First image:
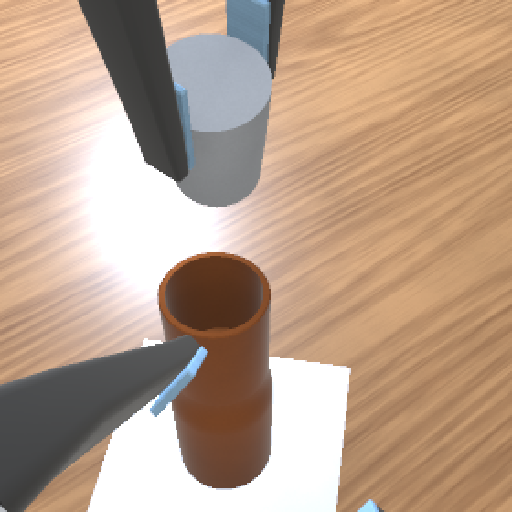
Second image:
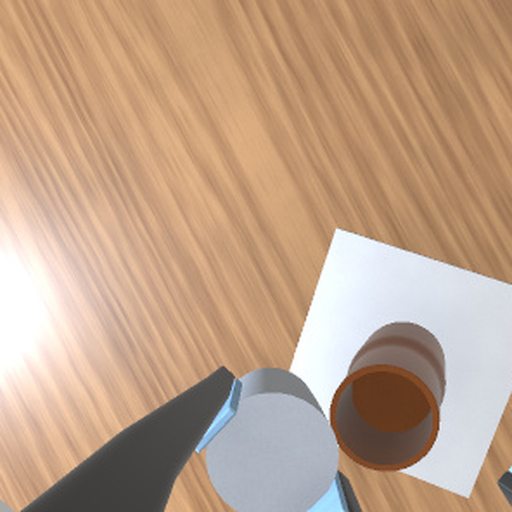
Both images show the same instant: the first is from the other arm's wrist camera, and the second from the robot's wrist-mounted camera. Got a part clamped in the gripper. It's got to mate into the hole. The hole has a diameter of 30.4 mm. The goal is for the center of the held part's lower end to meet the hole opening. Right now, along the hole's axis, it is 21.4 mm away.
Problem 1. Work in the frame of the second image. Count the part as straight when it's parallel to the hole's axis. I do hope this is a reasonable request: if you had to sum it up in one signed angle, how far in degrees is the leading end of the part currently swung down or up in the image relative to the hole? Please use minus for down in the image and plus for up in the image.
+1.7°
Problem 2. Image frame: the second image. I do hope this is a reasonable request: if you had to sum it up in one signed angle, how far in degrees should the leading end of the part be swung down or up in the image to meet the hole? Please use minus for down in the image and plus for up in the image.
-1.7°
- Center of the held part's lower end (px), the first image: (217, 169)
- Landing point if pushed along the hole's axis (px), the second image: (286, 396)
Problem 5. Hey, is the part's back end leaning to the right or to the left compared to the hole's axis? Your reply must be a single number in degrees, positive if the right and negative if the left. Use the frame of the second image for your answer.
15.4
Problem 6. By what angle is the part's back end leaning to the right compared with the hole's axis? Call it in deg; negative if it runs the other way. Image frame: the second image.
15.4
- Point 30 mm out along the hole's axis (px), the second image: (373, 446)
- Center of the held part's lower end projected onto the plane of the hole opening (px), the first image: (219, 219)
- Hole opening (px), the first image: (214, 292)
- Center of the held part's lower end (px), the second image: (270, 412)
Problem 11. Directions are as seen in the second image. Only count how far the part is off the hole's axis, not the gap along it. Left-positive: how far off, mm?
31.4 mm
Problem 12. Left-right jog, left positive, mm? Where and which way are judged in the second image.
-31.4 mm
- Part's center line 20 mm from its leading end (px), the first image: (214, 127)
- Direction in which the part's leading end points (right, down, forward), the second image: [-0.02, -0.15, 0.99]
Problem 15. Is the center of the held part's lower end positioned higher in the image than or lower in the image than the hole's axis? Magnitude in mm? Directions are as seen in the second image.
5.3 mm higher
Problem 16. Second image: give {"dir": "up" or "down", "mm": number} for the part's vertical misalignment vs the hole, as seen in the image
{"dir": "up", "mm": 5.3}
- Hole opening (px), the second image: (383, 418)
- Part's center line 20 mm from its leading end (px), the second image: (271, 433)
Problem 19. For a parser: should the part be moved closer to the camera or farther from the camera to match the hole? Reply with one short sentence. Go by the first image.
It should be moved closer to the camera.
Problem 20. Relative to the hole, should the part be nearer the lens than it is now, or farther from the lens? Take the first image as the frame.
Nearer
